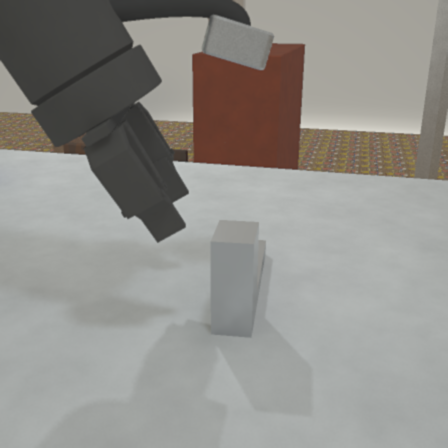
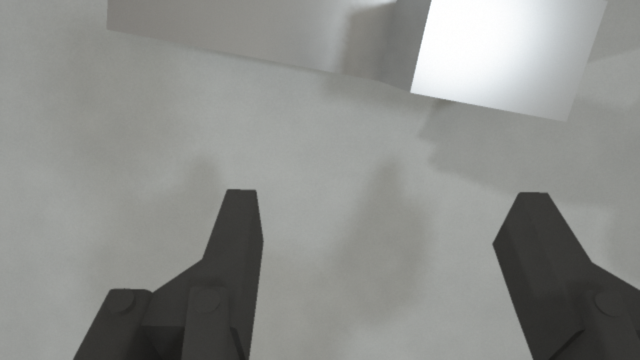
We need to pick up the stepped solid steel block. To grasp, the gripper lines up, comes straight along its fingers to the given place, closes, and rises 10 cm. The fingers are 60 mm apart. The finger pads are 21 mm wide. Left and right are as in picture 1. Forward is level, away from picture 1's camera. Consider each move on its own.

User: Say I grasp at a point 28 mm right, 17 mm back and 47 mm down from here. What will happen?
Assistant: It's held firmly, and lifts cleanly.

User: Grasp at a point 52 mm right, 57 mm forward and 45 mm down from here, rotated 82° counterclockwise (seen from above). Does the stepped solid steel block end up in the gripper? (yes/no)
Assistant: no

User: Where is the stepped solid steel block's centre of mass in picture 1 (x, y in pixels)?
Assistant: (238, 274)

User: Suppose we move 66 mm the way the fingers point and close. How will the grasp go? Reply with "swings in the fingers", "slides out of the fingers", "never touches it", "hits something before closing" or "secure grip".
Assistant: hits something before closing

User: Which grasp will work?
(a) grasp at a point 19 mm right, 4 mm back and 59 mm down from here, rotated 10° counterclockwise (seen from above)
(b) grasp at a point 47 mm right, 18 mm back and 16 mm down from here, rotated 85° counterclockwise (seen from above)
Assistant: (b)

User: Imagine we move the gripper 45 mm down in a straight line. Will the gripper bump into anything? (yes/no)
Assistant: no

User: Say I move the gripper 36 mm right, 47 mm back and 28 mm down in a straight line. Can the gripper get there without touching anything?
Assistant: No
